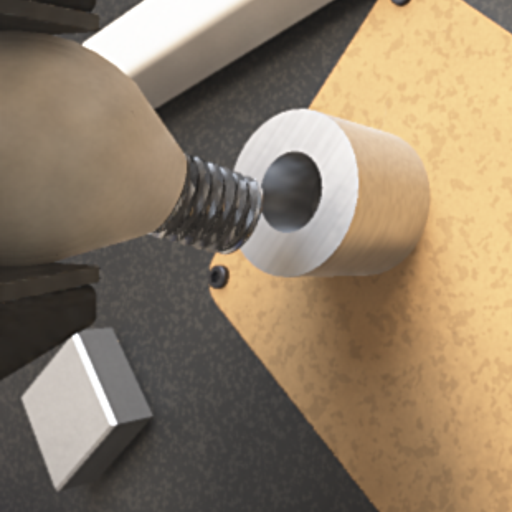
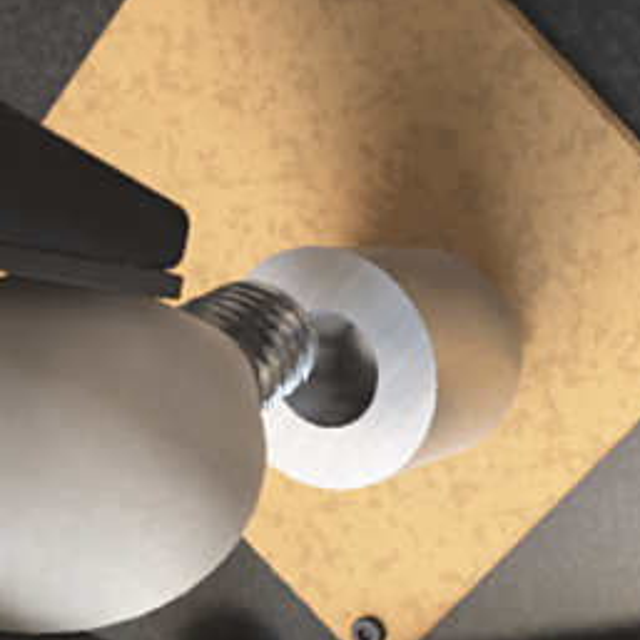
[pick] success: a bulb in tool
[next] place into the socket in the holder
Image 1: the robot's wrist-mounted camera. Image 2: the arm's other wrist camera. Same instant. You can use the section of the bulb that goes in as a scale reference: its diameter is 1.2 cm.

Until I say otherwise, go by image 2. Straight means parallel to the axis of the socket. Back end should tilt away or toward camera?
away

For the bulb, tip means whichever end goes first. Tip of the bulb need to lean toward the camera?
Yes

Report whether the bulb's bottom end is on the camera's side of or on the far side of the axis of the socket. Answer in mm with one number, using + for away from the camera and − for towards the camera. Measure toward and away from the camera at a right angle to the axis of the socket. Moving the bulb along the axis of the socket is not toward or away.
-1.2

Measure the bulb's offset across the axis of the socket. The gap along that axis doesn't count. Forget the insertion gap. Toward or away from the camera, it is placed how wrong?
Too much toward the camera

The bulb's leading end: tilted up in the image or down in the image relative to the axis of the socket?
up

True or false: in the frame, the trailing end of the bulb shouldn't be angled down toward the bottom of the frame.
True
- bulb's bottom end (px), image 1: (238,216)
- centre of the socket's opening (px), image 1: (290,191)
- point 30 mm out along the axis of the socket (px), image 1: (104,166)
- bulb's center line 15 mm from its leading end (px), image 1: (135,183)
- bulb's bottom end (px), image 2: (262,335)
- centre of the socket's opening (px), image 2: (324,370)
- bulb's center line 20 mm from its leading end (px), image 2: (131,413)
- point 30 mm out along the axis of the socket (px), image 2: (85,410)
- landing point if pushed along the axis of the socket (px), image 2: (325,328)
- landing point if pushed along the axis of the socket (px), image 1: (288,220)

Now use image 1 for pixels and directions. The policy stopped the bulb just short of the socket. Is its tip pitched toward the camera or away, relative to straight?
Its tip is pitched toward the camera.

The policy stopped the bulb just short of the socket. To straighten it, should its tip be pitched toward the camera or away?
Its tip should be pitched away from the camera.
